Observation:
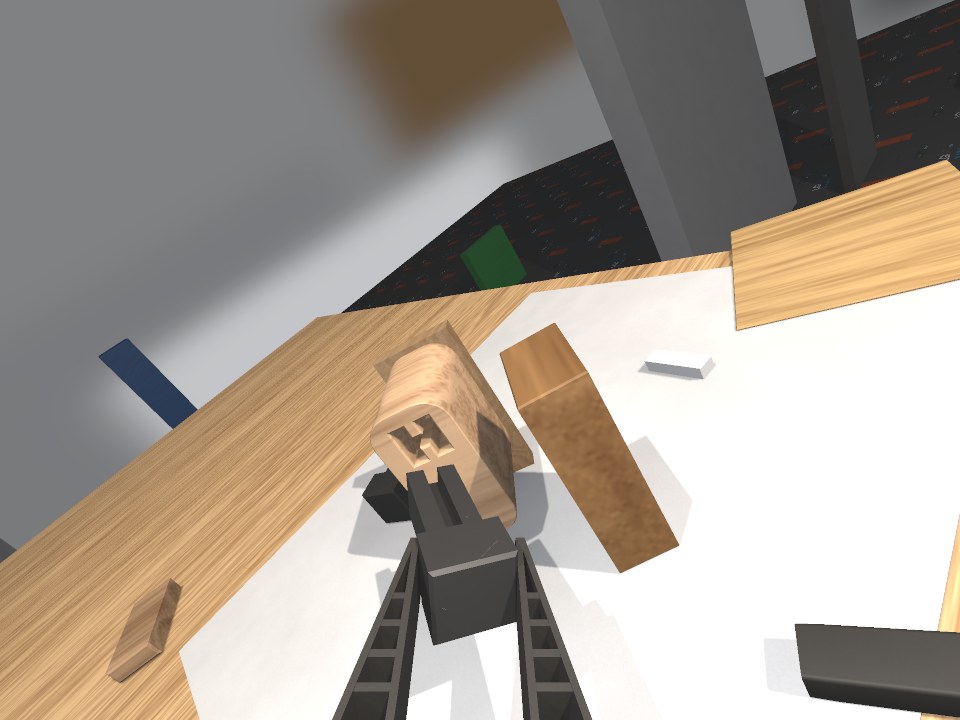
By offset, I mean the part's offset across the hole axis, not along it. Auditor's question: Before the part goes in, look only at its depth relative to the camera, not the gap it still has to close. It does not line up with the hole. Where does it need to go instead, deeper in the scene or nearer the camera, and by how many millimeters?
Nearer the camera, 8.2 mm

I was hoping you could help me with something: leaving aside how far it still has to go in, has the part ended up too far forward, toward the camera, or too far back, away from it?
back

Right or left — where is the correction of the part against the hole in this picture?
Left

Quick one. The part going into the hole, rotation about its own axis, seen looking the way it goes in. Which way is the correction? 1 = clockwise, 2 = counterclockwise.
2

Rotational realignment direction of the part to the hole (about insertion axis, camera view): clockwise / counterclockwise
counterclockwise

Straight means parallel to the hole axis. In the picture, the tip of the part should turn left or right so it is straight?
right

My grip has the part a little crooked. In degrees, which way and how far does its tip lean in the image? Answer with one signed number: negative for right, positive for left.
16°

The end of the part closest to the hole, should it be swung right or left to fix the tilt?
It should be swung right.

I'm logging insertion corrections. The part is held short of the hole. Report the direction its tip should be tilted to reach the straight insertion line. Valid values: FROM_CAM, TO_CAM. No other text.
TO_CAM
